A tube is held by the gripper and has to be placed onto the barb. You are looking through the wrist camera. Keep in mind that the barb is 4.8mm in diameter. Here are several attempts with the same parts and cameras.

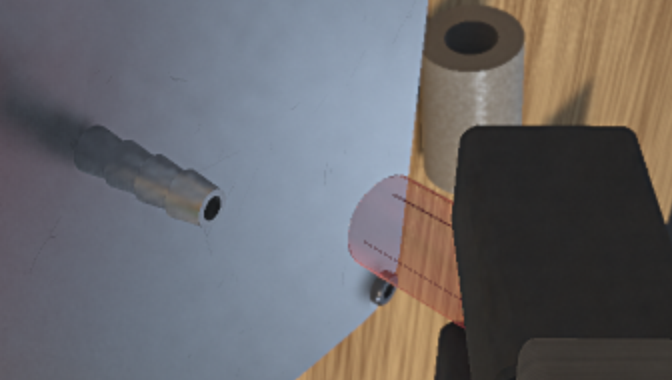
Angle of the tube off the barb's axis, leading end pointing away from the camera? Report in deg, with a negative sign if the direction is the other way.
12
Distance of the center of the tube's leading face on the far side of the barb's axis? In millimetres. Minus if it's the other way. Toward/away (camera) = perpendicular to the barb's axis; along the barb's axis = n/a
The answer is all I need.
9.1
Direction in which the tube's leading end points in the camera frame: [-0.64, -0.44, 0.63]

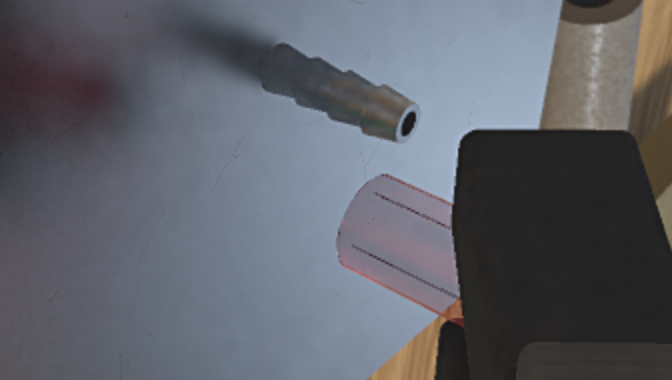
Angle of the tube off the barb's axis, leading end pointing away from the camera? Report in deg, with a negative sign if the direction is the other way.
0
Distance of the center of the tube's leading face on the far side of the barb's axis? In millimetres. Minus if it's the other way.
-0.1
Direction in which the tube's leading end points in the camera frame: [-0.78, -0.42, 0.47]
